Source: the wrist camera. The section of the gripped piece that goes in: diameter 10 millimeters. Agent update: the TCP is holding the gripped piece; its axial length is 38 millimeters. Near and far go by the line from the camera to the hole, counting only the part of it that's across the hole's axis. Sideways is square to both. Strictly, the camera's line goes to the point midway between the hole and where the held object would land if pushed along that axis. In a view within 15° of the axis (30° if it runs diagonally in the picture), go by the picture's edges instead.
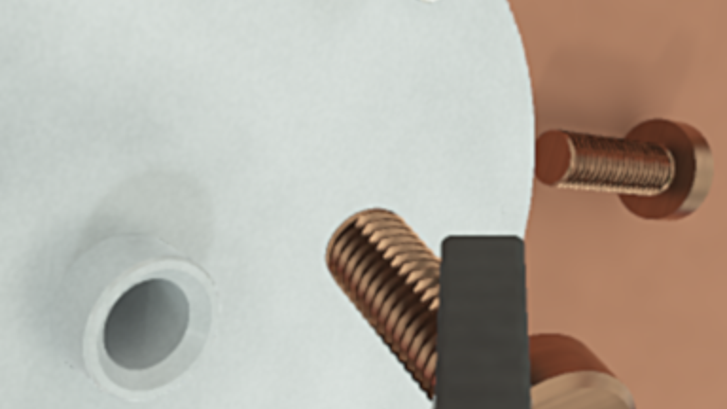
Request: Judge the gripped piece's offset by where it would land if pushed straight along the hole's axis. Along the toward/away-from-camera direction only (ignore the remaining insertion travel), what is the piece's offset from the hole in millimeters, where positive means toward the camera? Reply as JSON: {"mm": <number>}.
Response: {"mm": -5.8}

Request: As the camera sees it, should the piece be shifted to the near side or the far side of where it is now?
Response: the near side

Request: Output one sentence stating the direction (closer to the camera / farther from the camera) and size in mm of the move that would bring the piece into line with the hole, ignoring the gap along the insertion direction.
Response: Move it 5.8 mm closer to the camera.

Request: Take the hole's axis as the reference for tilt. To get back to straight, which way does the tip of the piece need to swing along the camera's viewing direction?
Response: Toward the camera

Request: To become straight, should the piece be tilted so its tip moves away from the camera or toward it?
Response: It should be tilted so its tip moves toward the camera.

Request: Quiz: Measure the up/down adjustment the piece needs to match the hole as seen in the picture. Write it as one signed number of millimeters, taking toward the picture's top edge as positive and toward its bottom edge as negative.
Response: -19.6 mm

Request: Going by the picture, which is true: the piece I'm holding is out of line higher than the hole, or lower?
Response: higher

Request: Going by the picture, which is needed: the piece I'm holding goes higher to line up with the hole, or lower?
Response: lower

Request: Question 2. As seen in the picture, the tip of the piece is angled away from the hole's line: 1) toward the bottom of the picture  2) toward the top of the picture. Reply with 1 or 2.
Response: 2

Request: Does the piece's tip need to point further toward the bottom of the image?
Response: Yes

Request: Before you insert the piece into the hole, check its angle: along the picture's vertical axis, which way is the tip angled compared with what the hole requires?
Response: Up
